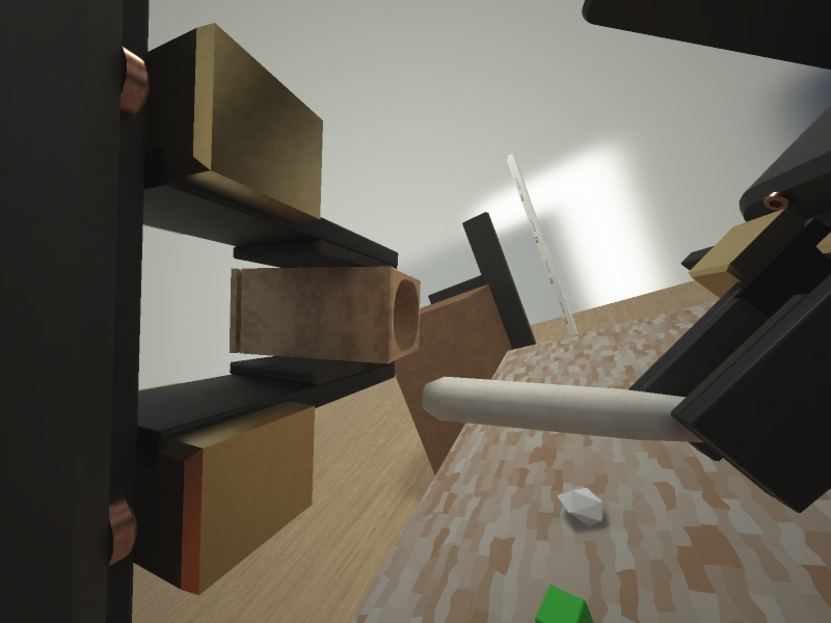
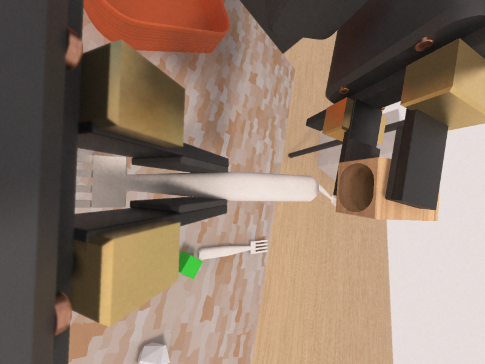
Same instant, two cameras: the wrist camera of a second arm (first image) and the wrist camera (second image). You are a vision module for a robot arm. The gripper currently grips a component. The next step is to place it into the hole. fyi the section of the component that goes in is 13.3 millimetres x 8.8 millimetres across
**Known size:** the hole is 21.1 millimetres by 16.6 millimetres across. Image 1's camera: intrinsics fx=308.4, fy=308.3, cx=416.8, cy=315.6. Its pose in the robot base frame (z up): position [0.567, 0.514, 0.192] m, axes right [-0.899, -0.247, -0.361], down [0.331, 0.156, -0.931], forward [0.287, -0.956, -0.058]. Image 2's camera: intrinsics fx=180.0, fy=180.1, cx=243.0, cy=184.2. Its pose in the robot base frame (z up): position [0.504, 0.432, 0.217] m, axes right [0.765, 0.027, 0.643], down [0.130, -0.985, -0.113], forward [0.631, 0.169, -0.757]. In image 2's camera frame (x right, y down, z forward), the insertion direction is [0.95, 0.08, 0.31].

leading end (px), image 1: [425, 395]
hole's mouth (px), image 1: [407, 315]
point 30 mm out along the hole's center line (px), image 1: [543, 319]
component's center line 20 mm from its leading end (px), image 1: [513, 403]
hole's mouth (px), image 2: [354, 187]
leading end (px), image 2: [315, 188]
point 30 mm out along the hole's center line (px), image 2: [295, 181]
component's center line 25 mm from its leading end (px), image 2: [272, 187]
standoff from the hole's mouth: 4.5 mm
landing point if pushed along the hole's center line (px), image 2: [322, 189]
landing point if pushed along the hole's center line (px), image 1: [407, 394]
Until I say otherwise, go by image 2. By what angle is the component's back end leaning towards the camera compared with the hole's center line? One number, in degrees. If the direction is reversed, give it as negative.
-0.1
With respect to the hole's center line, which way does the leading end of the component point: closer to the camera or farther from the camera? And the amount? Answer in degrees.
0.1° closer
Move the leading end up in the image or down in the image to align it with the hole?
up
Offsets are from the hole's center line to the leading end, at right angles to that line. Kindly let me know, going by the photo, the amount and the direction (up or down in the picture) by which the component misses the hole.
Down, 2.4 mm
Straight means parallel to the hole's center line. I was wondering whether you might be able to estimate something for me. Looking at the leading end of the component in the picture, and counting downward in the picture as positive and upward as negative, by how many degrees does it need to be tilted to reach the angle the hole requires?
+2.6°
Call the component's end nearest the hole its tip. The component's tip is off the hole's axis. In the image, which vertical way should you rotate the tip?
Down
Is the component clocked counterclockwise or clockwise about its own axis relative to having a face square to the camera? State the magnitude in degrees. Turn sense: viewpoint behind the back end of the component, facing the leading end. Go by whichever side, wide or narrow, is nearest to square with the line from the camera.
0.0°
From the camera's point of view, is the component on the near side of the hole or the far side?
The far side.
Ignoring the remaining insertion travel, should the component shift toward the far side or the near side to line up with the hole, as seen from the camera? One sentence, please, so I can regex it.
It should shift toward the near side.
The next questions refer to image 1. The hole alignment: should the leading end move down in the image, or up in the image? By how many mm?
18.7 mm up
